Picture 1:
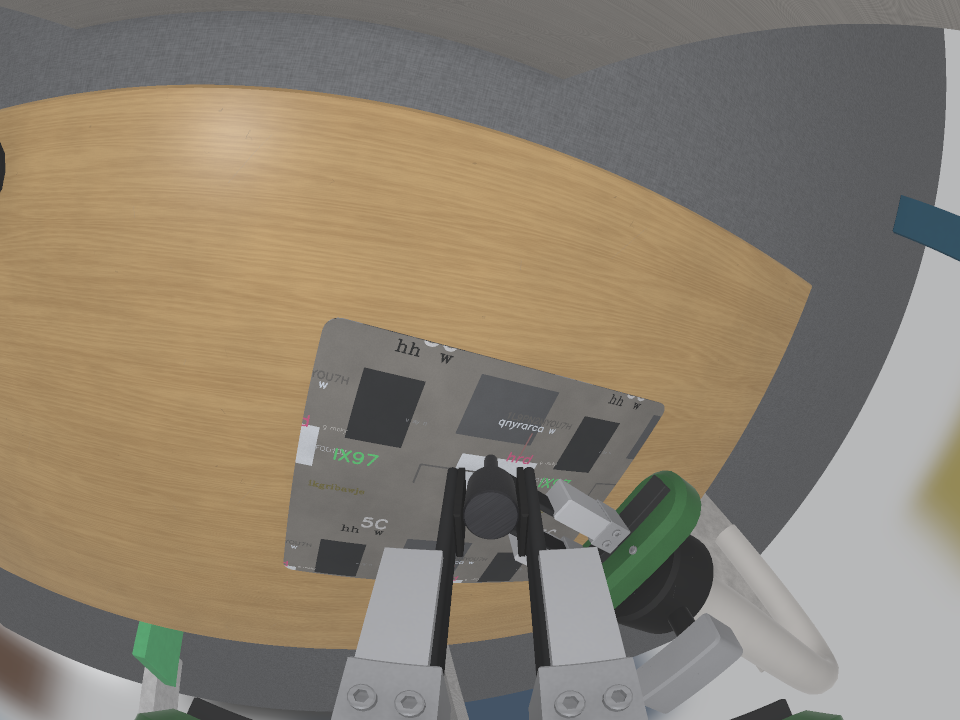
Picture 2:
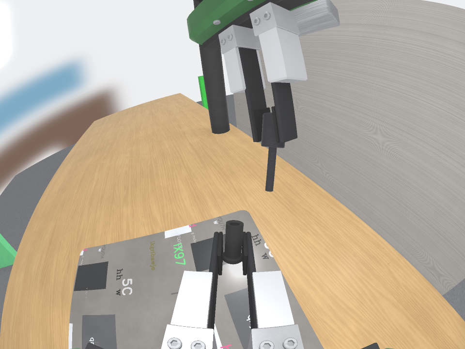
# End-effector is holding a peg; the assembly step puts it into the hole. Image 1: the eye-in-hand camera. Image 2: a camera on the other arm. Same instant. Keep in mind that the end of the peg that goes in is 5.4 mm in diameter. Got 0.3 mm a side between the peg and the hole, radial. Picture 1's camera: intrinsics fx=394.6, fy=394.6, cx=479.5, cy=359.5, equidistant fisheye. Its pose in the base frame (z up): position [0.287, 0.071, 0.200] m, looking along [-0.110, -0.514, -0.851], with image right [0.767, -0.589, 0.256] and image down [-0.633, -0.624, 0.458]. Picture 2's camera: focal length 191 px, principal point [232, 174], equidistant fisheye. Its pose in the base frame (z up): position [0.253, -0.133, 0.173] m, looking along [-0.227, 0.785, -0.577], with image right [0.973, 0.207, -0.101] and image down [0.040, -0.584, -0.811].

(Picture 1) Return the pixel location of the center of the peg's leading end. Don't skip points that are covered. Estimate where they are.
[490, 460]
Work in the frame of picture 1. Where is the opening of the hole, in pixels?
[496, 510]
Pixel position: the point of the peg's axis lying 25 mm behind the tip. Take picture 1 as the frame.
[490, 483]
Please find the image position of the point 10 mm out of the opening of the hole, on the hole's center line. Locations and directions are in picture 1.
[496, 520]
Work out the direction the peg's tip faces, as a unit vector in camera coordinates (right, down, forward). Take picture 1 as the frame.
[0.03, -0.06, 1.00]
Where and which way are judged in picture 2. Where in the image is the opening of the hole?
[234, 223]
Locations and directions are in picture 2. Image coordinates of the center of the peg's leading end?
[269, 190]
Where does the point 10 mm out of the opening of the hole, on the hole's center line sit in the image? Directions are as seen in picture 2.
[235, 206]
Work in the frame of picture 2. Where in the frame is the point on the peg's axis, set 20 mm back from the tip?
[271, 161]
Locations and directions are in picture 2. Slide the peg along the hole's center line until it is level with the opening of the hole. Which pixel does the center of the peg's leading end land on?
[266, 213]
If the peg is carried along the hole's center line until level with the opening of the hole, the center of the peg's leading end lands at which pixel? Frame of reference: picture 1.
[491, 449]
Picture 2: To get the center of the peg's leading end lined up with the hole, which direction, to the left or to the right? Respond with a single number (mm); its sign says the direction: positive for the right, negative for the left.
-20
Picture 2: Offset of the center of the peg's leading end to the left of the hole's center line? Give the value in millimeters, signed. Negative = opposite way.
-20
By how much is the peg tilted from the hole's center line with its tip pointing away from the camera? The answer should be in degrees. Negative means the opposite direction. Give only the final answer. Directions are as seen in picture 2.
0
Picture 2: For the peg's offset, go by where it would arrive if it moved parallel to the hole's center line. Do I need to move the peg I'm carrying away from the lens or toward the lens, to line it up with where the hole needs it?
I need to move it toward the lens.
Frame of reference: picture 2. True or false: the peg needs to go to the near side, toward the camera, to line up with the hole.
True
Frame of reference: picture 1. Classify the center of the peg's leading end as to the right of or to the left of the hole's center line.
Left
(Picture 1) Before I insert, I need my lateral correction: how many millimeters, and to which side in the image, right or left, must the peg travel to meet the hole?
2 mm, right
